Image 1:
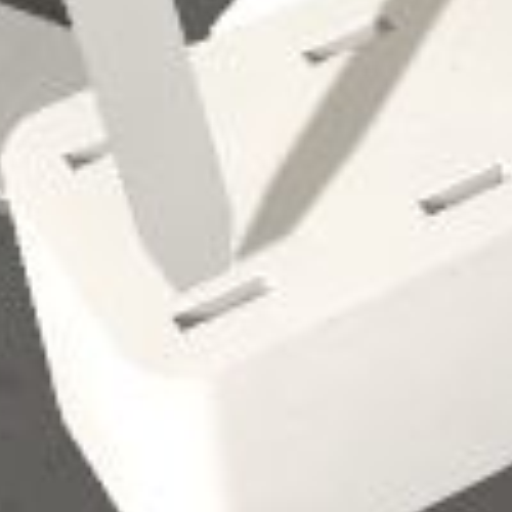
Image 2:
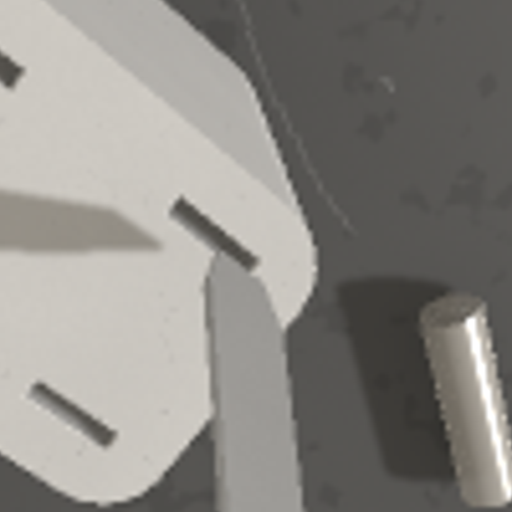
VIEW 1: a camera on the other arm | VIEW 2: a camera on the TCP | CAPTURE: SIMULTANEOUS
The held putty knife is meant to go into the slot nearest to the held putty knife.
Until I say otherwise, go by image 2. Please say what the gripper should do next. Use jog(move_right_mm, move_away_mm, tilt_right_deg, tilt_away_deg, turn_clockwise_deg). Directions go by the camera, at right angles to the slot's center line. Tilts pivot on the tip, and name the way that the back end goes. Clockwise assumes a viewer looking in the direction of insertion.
jog(-2.0, -1.4, 6, -8, 0)
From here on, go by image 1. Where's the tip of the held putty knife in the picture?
(203, 281)
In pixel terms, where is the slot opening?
(222, 301)
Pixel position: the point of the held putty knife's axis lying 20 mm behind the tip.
(163, 146)
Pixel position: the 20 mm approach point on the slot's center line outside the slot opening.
(207, 186)
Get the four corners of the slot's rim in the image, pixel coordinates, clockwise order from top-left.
(172, 314), (262, 272), (273, 287), (182, 330)
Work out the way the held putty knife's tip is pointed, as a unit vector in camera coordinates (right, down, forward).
[0.11, 0.67, 0.73]
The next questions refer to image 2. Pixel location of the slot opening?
(213, 238)
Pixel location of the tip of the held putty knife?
(239, 267)
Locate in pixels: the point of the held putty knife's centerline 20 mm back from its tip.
(249, 374)
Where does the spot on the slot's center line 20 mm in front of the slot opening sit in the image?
(234, 313)
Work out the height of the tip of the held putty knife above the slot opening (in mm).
6
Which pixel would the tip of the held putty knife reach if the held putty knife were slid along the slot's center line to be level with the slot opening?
(232, 245)
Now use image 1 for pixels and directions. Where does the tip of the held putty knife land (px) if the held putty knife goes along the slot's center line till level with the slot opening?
(208, 314)
